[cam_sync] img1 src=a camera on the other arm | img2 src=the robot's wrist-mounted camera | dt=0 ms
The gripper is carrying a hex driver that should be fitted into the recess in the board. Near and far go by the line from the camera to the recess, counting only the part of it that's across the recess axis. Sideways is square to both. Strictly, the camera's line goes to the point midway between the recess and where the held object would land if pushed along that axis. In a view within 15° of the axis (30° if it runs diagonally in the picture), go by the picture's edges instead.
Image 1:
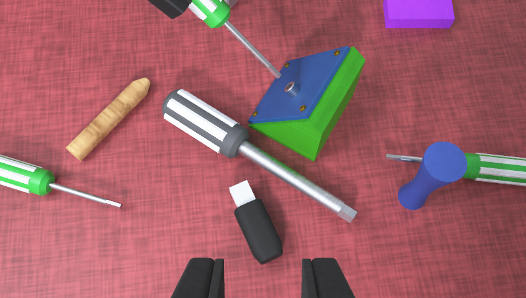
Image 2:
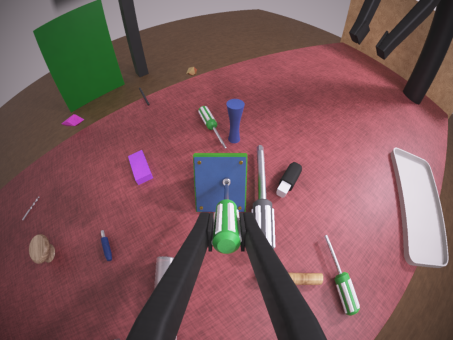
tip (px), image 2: (226, 185)
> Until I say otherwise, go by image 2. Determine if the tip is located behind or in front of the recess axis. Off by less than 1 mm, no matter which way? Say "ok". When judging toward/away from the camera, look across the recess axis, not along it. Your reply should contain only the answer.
ok
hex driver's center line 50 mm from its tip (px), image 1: (222, 19)
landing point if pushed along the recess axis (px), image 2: (226, 182)
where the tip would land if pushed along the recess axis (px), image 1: (288, 86)
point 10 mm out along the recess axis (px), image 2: (226, 185)
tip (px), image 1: (279, 76)
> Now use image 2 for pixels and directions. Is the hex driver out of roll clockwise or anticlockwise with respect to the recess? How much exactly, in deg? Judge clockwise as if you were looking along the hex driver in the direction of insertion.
Hard to tell from this view: probably between 23.0° clockwise and 36.0° anticlockwise. A closer look or another angle would help.
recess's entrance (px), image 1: (289, 86)
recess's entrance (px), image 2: (226, 182)
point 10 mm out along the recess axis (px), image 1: (278, 75)
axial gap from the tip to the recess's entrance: 9.2 mm
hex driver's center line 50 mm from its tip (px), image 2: (226, 208)
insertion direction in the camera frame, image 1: [0.67, 0.60, 0.43]
